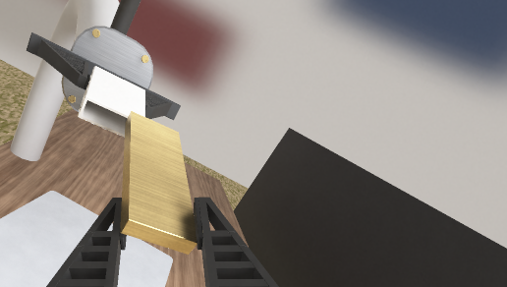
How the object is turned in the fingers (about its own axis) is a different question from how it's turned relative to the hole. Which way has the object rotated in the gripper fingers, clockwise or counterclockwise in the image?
Clockwise
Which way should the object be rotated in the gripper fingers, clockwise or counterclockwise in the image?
Counterclockwise
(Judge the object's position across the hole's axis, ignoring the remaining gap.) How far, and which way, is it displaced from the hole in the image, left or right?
18.0 mm right
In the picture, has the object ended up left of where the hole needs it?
No
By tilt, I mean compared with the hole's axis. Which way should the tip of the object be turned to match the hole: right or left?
Right
